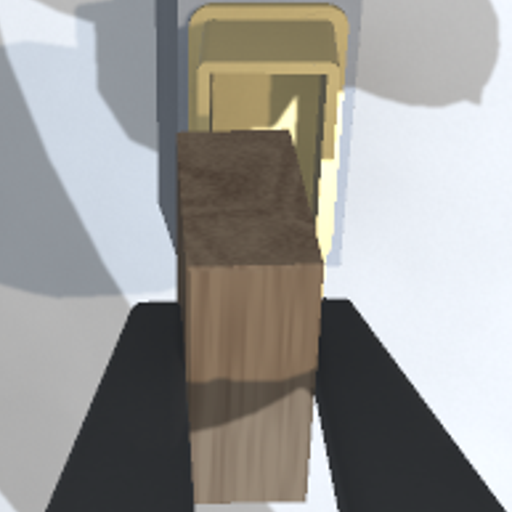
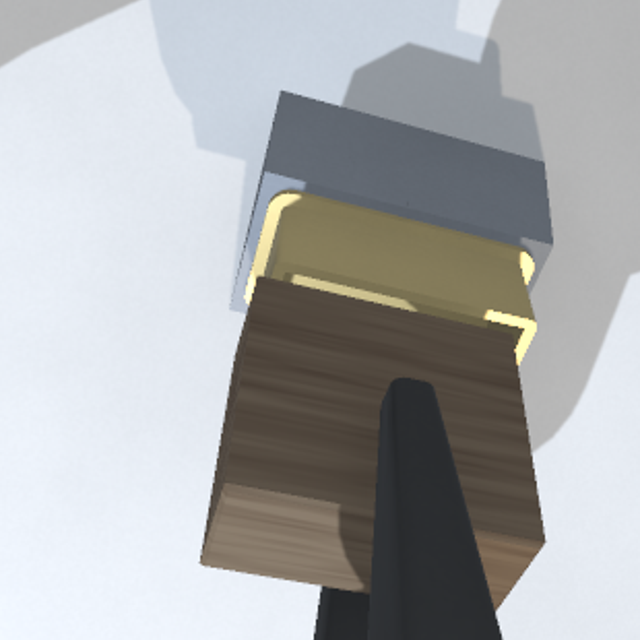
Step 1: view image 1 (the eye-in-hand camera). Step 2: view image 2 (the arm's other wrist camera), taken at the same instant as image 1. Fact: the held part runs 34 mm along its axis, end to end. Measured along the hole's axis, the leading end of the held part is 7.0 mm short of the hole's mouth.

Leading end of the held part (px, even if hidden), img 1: (229, 242)
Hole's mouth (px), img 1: (263, 190)
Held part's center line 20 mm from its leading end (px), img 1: (241, 324)
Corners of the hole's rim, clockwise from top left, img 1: (209, 73), (327, 74), (312, 296), (207, 293)
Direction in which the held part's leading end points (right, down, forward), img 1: [0.02, -0.55, 0.84]
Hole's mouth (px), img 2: (391, 342)
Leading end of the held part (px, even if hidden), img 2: (372, 342)
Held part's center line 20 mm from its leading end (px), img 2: (371, 455)
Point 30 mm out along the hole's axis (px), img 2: (400, 496)
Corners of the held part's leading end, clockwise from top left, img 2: (261, 276), (506, 333), (470, 400), (240, 350)
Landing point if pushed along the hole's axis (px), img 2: (371, 312)
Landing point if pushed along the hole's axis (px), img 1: (231, 217)
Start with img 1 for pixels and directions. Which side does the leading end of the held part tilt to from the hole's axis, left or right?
Left
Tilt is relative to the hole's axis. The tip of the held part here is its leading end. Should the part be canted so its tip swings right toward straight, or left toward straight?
Right
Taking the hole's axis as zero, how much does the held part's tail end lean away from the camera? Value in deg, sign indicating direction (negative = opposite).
0
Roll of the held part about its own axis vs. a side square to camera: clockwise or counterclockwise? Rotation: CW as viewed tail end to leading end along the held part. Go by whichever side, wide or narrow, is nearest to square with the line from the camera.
Clockwise
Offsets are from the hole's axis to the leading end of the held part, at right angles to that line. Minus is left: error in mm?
-4.6 mm
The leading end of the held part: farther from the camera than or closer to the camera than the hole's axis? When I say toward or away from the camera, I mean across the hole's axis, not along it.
Farther
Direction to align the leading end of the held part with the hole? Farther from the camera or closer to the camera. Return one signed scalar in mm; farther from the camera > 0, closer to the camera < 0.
-4.4
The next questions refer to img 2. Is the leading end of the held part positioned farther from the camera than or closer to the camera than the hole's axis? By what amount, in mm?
5.7 mm closer
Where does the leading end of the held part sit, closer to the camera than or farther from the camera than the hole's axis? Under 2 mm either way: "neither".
Closer
